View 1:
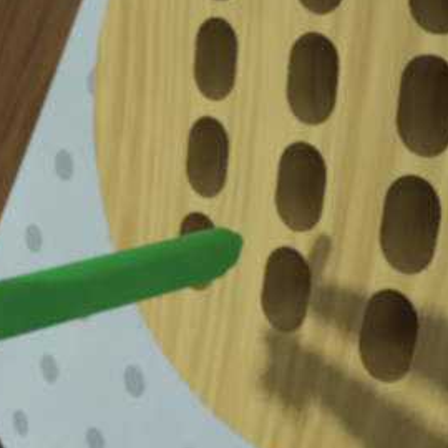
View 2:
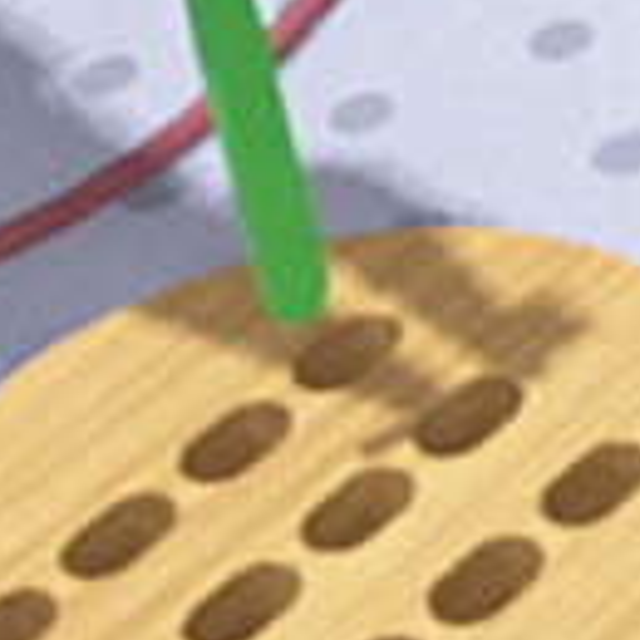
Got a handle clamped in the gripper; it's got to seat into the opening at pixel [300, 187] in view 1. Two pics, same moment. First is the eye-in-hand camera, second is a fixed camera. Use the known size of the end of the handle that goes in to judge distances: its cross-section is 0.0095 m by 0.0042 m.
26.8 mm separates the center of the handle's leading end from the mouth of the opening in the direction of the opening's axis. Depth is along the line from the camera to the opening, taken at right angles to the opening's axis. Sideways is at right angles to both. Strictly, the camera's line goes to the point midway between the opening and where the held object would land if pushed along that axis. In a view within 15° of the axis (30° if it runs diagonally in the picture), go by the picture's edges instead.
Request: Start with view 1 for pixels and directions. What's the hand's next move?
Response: Tilt the handle's rear end 3° up in the image, pivoting on its leading end. Roll it 15° counterclockwise, as seen from its rear end. Move the handle 8.9 mm up in the image and 5.5 mm away from the camera. Then guide it straight in.
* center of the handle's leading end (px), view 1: (235, 248)
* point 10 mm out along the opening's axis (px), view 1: (267, 191)
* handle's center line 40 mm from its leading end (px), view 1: (40, 300)
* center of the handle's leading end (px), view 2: (302, 316)
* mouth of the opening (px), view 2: (358, 509)
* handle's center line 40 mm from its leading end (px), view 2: (240, 78)
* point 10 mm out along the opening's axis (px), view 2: (340, 457)
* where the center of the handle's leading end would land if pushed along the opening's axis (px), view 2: (350, 458)
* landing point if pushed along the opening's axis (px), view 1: (330, 231)
